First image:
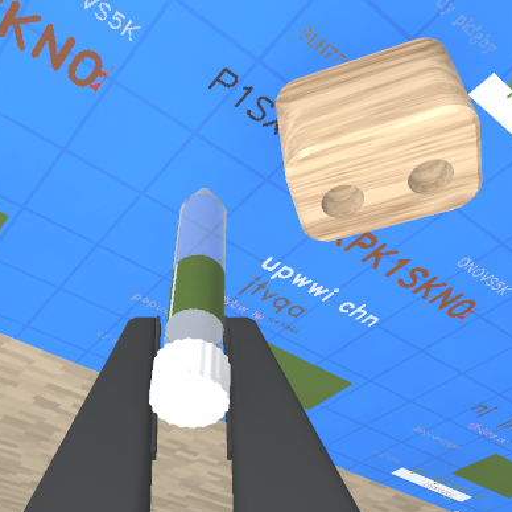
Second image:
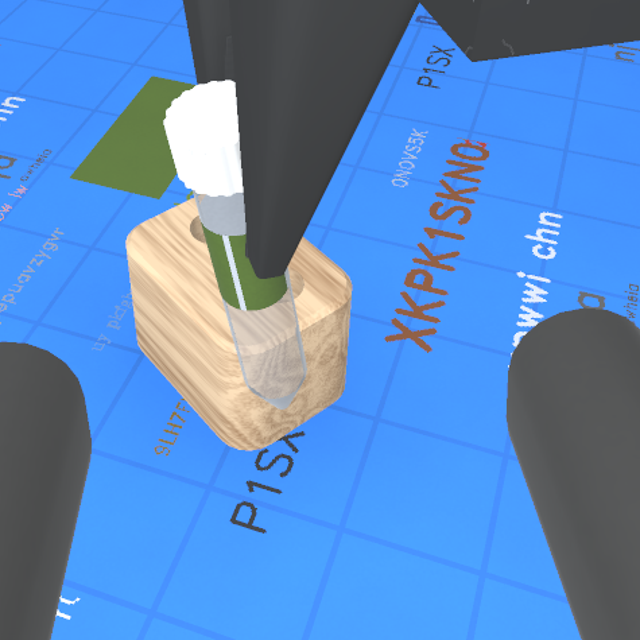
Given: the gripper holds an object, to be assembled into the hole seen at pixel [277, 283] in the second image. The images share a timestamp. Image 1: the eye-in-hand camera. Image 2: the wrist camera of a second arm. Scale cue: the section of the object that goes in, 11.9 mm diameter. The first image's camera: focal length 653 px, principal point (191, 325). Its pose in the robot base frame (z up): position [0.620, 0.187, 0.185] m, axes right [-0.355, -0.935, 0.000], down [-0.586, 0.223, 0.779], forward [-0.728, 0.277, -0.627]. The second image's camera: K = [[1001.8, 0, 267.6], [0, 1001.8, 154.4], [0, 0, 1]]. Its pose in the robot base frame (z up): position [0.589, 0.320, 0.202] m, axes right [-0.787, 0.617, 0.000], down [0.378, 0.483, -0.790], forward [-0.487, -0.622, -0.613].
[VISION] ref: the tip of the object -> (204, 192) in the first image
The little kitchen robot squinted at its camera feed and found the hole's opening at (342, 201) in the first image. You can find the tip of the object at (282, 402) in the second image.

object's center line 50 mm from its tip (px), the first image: (195, 314)
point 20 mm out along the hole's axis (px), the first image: (353, 249)
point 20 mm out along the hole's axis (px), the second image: (277, 219)
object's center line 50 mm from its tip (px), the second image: (242, 229)
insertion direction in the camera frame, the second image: [0.00, 0.79, 0.61]
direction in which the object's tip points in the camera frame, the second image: [0.14, 0.72, 0.68]
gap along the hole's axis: 10.5 mm
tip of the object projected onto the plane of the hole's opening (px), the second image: (281, 436)
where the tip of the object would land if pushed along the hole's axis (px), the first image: (204, 168)

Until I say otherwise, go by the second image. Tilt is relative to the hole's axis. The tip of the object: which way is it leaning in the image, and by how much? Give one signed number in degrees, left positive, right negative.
-7.8°

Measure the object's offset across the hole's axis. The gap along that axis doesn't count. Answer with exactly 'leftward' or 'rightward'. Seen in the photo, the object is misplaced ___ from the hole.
rightward

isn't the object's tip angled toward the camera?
no

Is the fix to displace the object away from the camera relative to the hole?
Yes

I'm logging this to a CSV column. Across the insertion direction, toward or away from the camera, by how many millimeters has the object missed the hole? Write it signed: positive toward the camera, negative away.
42.6
